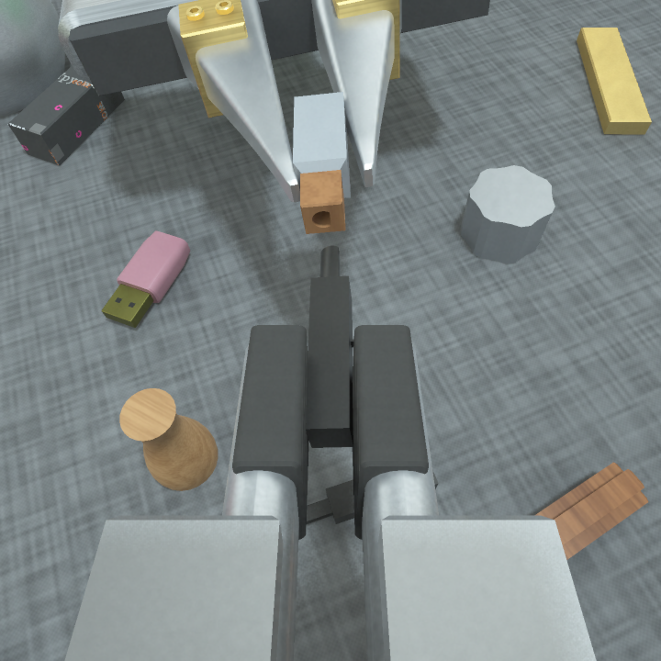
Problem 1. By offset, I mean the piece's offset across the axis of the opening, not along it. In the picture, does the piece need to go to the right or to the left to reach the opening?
It needs to go to the left.

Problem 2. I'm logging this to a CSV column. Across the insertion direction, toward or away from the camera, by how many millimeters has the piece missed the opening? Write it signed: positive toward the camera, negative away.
4.5

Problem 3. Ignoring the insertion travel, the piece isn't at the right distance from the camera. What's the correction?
Move it farther from the camera.

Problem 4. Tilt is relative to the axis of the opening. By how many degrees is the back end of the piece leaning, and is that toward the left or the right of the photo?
2°, toward the left.

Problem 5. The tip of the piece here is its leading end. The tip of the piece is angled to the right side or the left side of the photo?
It is angled to the right side.

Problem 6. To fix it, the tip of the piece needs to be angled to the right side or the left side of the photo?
It needs to be angled to the left side.
